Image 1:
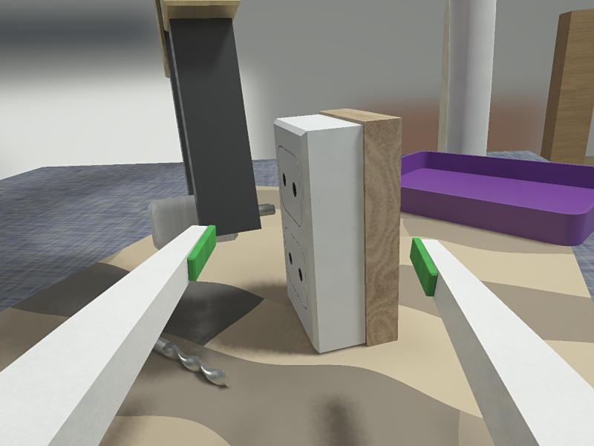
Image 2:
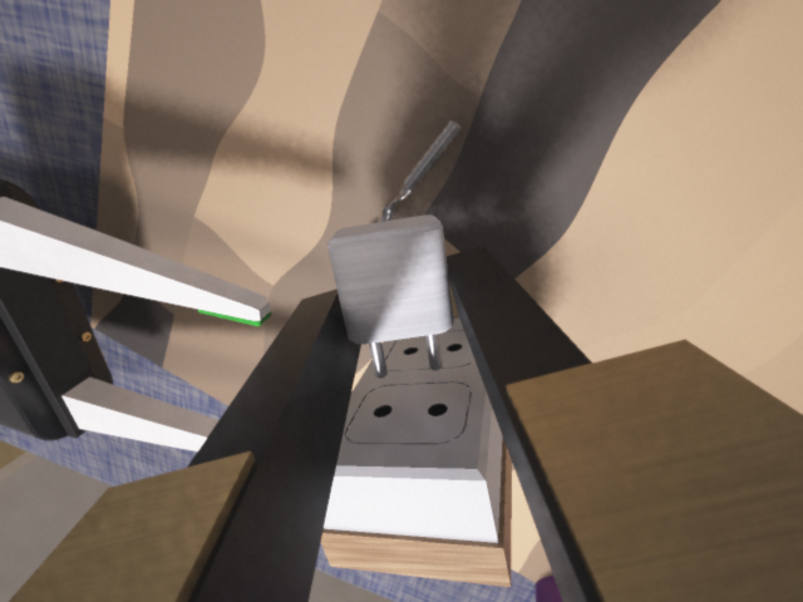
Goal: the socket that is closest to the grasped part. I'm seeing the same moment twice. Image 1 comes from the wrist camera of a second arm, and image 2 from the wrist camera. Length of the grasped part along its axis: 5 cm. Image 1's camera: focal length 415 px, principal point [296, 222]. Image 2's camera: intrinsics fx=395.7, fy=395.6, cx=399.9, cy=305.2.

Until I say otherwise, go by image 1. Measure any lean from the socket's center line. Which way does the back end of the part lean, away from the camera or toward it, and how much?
Away from the camera, 4 degrees.

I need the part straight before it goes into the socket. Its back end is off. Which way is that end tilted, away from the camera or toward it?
Away from the camera.

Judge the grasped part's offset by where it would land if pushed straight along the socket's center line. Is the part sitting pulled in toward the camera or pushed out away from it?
Pushed out away from the camera, 2.1 mm.

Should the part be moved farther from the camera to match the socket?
No

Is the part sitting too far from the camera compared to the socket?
Yes

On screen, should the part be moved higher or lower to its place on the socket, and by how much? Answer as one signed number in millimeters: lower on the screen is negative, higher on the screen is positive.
+9.7 mm

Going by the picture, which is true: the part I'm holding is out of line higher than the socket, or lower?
lower
